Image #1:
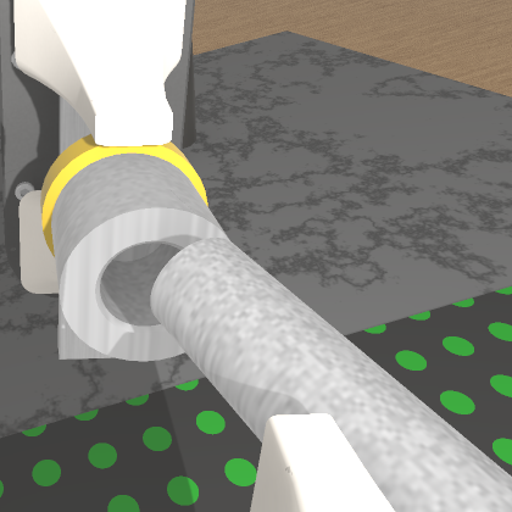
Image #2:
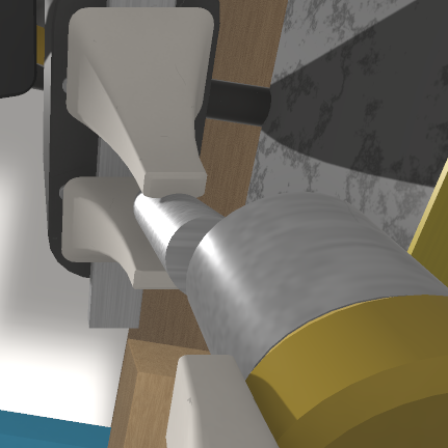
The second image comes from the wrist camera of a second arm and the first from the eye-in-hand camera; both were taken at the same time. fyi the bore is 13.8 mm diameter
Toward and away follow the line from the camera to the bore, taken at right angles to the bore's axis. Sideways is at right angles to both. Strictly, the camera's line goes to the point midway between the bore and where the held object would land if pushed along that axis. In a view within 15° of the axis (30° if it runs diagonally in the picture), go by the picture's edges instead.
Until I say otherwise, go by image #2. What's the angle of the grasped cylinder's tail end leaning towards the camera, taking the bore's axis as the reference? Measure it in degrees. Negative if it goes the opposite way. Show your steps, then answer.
Tip at [209, 259]
30 mm back along its center line: [172, 220]
If it were straight, that would be at [162, 169]
The difference has a component of 43.7 px farther from the camera
At about 4.18 px/mm, that's 43.7 / 4.18 = 10.5 mm
Its tail end leans asin(10.5 / 30) = 20° that way, so its tip points closer to the camera
Final answer: -20
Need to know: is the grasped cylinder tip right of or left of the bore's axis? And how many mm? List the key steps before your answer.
Tip at [209, 259], bore at [281, 274]
Gap along the axis ≈ 8.1 mm
Pushed straight in, it lands at [228, 295]
Its miss has a component of 55.9 px left
Scale that way ≈ 7.69 px/mm
Offset = 55.9 / 7.69 = 7.3 mm
Final answer: 7.3 mm left
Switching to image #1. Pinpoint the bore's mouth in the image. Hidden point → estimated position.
[150, 289]
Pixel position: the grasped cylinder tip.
[196, 282]
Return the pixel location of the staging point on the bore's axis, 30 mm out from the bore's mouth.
[219, 479]
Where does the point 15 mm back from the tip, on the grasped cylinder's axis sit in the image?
[286, 372]
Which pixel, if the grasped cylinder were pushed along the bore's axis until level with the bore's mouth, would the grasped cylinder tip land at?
[179, 248]
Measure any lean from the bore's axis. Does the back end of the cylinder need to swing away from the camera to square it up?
No
